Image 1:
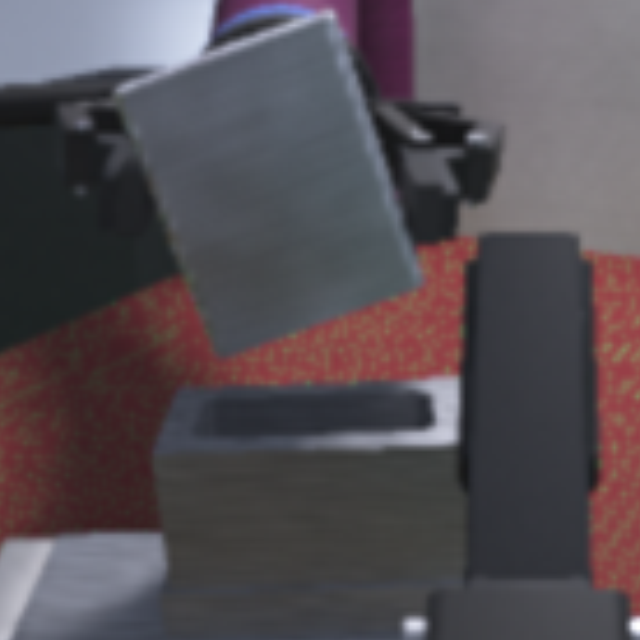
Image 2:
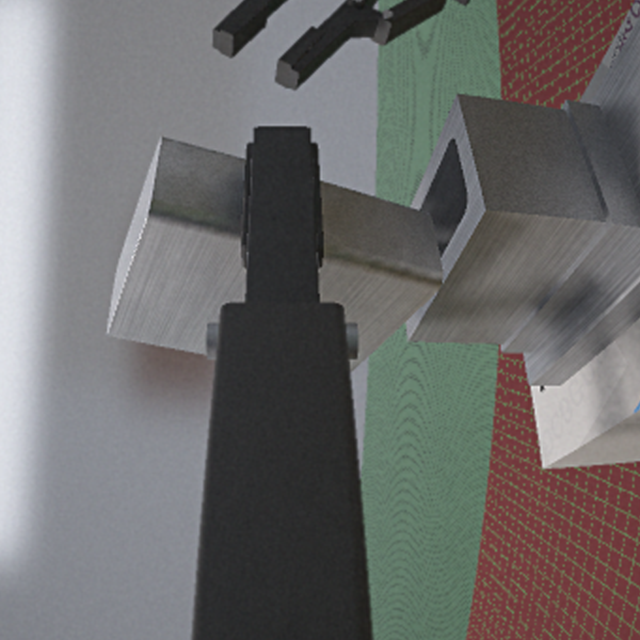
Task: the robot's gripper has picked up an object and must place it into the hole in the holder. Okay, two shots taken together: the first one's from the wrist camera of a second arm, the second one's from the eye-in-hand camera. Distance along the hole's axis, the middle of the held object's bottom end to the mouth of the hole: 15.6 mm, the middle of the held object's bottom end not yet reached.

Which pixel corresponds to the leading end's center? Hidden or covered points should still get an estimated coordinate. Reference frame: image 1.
(319,310)
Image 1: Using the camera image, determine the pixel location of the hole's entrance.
(315,413)
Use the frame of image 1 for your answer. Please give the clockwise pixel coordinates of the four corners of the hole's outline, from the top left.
(203,397), (432,389), (437,431), (189,439)
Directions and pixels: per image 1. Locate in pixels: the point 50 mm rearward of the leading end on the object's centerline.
(242,100)
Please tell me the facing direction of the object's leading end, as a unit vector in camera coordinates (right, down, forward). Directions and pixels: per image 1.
[0.28, 0.87, 0.41]
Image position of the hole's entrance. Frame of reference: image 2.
(432,227)
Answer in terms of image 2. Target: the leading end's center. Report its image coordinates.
(382,301)
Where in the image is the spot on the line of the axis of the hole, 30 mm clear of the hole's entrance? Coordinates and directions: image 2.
(321,220)
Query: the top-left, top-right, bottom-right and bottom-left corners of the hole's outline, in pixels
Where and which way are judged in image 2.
(453,131), (470,204), (411,310), (404,245)
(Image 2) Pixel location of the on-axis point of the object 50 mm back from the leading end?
(182,256)
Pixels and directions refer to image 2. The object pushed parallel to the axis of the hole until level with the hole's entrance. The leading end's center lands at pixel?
(442,304)
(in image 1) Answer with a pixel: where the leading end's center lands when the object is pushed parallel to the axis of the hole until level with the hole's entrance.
(322,375)
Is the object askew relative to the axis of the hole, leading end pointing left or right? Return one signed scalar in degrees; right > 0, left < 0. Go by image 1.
17.3
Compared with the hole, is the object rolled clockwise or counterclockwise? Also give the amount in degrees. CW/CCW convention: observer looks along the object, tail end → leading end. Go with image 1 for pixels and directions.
counterclockwise, 4.6 degrees
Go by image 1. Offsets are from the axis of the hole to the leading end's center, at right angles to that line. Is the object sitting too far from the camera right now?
Yes
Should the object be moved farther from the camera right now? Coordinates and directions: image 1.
No
